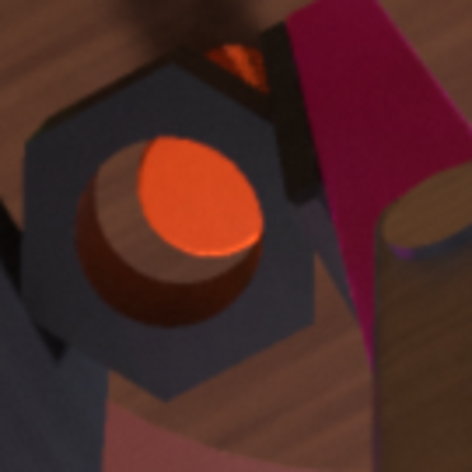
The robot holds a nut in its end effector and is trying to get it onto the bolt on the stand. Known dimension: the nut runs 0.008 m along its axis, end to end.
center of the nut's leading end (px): (181, 196)
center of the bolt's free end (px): (209, 184)

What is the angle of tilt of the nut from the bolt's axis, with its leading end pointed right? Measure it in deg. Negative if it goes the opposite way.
-1
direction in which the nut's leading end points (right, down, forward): [0.05, 0.00, 1.00]

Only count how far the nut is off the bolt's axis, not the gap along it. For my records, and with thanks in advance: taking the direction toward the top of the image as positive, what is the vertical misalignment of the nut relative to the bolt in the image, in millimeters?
+1.7 mm
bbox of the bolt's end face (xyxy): [137, 112, 280, 256]
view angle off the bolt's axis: 14°

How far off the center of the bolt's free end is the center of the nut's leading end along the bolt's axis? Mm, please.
Unclear from nearly end-on: roughly 6 to 17 mm. A side view would help.
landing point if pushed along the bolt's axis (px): (195, 158)
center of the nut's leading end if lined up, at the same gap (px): (196, 225)
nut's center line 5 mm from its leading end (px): (173, 217)
